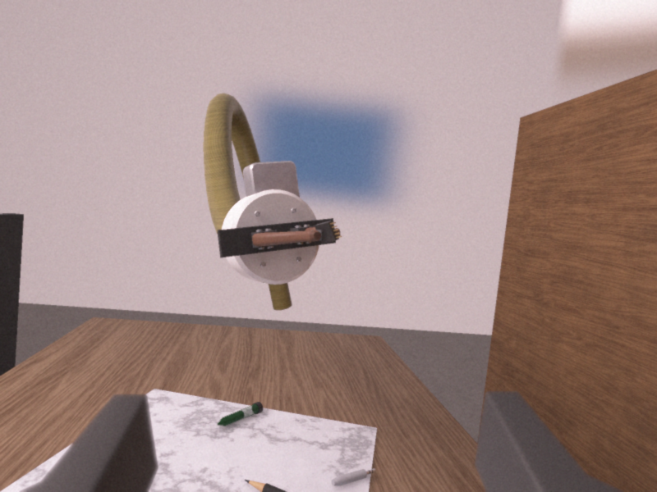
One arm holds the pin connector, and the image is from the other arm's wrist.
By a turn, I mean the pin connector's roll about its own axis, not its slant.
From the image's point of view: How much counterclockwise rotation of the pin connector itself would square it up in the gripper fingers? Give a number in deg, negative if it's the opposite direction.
-18
